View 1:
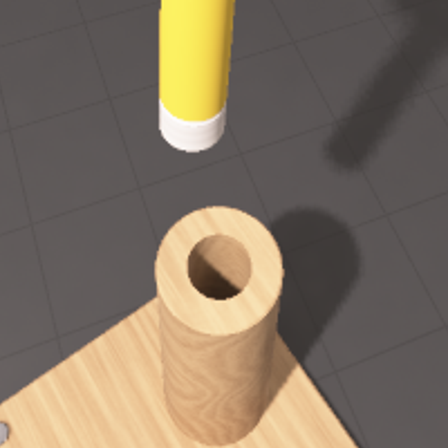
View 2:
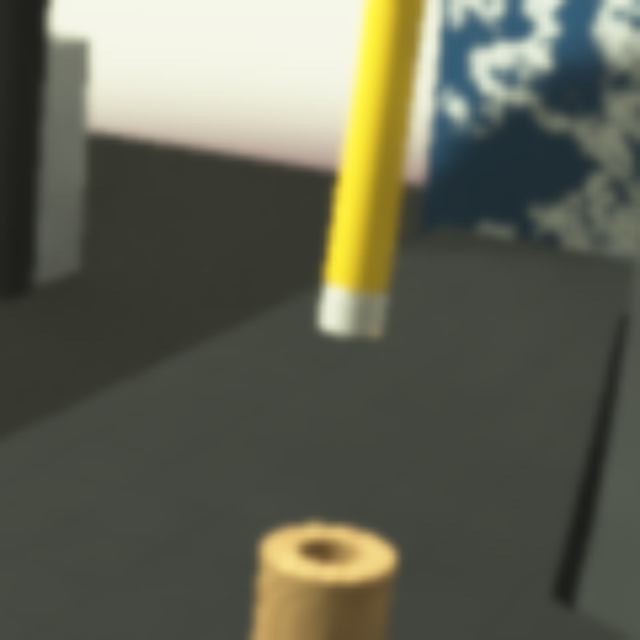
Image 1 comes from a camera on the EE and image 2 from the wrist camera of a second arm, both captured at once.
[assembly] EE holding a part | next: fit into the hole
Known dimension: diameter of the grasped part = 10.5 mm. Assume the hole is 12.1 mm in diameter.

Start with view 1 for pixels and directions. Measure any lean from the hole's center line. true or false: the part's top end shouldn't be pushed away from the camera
true
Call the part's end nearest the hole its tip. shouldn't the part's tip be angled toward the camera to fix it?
no
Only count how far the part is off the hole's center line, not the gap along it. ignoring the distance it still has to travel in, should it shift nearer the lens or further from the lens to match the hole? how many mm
nearer the lens, 5.1 mm
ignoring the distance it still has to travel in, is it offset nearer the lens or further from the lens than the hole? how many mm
further from the lens, 5.1 mm
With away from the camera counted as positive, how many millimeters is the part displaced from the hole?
5.1 mm
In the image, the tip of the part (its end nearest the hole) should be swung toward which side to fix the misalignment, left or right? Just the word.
right
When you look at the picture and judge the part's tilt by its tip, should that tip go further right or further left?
The tip should go further right.
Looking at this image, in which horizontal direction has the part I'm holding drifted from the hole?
To the left.
